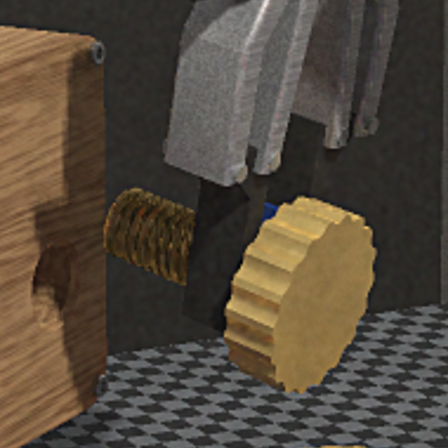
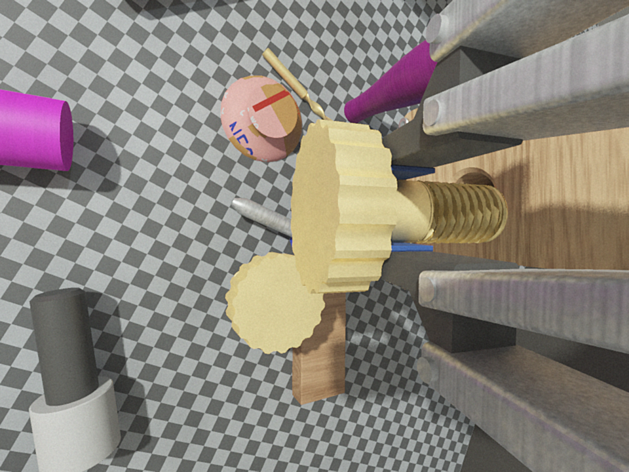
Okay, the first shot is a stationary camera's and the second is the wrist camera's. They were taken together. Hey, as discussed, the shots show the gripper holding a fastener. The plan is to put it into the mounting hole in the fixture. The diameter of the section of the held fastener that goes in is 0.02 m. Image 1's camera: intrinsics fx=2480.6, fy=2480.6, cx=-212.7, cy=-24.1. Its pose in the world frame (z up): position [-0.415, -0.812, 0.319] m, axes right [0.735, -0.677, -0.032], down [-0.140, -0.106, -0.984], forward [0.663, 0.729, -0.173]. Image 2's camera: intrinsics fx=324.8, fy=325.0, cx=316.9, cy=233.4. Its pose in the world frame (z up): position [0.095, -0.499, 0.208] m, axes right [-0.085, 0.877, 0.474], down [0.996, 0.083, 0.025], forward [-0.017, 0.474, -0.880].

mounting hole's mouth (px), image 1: [56, 284]
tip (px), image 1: [123, 220]
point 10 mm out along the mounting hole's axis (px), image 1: [88, 290]
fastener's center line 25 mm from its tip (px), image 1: [201, 253]
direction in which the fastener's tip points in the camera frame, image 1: [-0.73, -0.28, 0.63]
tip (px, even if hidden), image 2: [484, 214]
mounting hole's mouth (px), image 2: [468, 198]
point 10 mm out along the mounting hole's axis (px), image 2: [452, 199]
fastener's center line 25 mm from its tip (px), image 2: [421, 212]
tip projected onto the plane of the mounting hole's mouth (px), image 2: [515, 211]
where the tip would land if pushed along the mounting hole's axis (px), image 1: [67, 211]
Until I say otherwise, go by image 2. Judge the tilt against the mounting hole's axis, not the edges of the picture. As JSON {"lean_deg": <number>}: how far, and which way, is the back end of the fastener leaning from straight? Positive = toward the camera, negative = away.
{"lean_deg": -11}
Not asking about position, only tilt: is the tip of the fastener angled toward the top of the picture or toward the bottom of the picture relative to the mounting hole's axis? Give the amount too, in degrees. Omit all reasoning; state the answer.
5° down
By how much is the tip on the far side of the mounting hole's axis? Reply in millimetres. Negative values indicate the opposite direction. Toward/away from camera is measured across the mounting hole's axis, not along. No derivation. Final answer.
-19
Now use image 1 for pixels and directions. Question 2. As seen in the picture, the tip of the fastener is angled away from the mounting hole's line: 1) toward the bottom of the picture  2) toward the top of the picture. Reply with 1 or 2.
2
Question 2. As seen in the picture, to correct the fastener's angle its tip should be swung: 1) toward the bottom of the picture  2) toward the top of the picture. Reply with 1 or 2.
1
